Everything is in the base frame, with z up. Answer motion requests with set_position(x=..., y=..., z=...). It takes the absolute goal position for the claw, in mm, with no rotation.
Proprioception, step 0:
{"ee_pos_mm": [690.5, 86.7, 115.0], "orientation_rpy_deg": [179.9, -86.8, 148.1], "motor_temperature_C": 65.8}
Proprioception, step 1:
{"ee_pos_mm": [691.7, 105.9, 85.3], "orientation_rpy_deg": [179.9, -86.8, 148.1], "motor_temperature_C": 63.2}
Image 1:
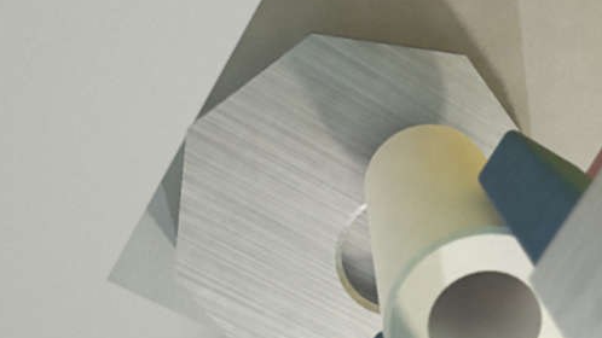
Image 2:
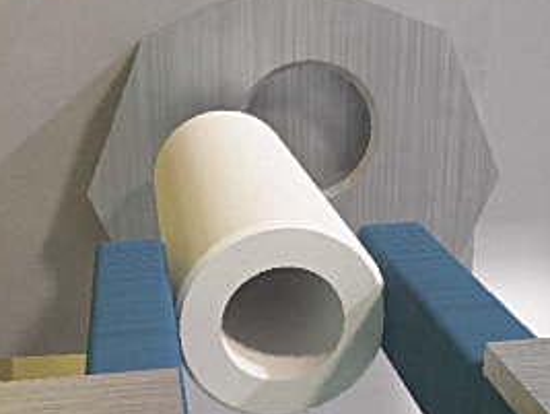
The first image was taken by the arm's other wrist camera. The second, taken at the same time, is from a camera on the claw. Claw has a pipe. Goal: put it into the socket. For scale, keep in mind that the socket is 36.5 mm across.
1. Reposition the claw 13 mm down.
set_position(x=691.7, y=105.9, z=72.3)
